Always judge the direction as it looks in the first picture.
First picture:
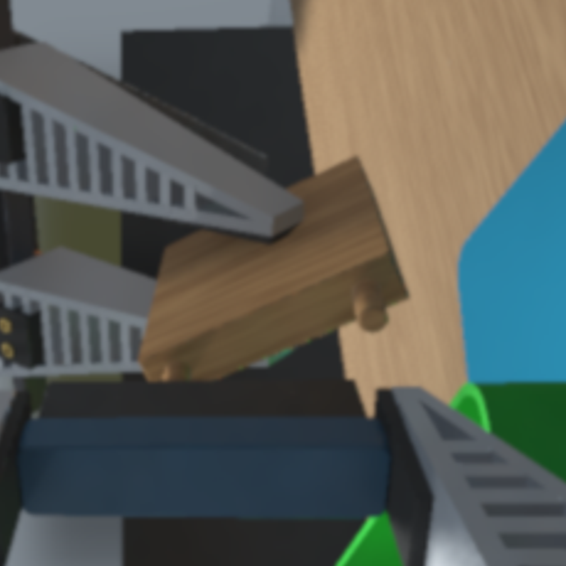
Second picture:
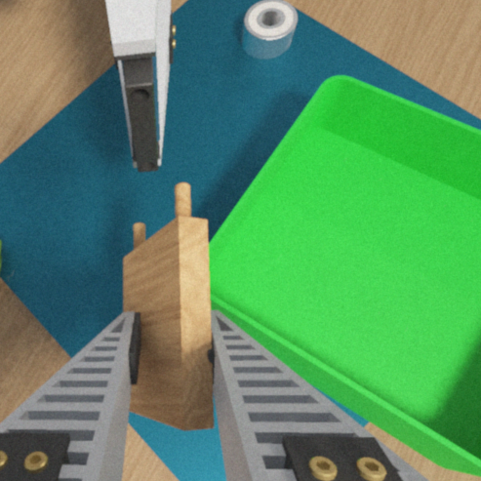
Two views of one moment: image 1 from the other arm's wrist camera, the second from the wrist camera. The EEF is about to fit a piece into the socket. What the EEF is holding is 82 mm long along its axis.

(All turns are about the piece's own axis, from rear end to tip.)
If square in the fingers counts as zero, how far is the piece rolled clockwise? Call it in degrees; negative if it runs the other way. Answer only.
-27
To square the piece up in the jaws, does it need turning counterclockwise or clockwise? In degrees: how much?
27° clockwise
